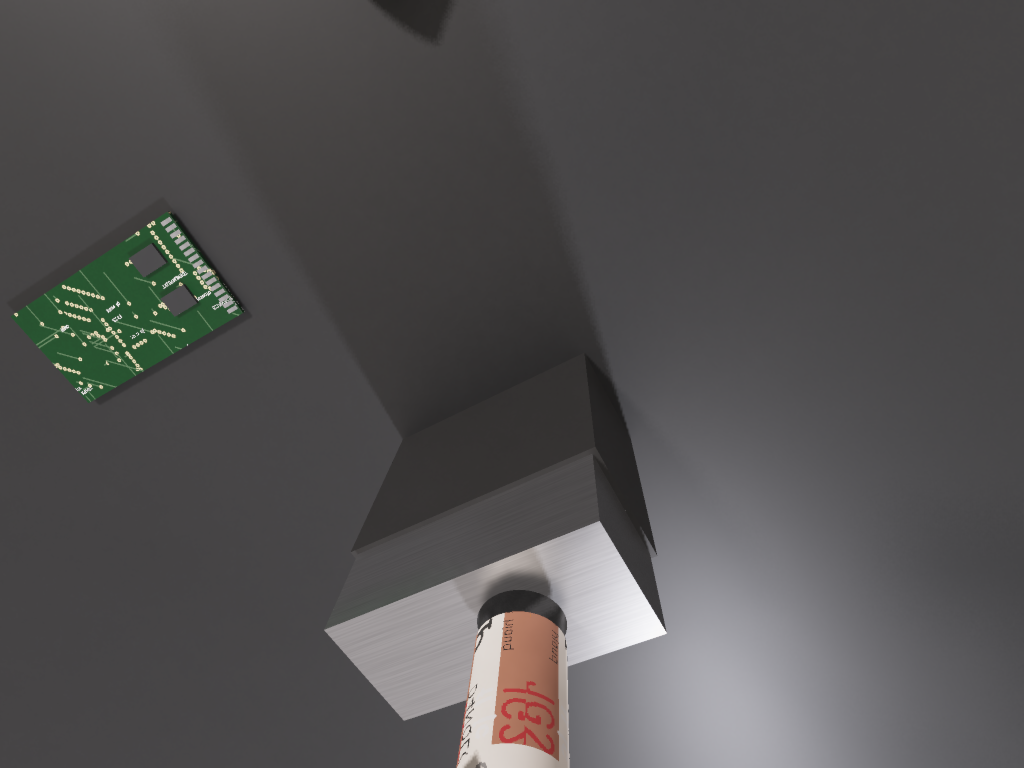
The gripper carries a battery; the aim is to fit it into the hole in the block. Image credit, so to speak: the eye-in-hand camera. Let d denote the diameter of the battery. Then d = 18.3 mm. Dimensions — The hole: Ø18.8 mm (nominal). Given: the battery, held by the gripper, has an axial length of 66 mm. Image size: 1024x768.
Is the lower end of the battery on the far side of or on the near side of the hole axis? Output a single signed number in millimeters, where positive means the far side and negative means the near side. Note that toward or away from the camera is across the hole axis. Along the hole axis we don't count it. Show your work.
Tip at [521, 644], hole at [521, 624]
Gap along the axis ≈ 5.2 mm
Pushed straight in, it lands at [522, 623]
Its miss has a component of 0.8 px to the near side
Scale that way ≈ 3.56 px/mm
Offset = 0.8 / 3.56 = 0.2 mm
So: -0.2
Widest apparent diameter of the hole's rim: 90 px
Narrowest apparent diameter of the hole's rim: 66 px
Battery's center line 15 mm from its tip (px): [516, 712]
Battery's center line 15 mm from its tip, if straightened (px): [516, 712]
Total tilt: 0°
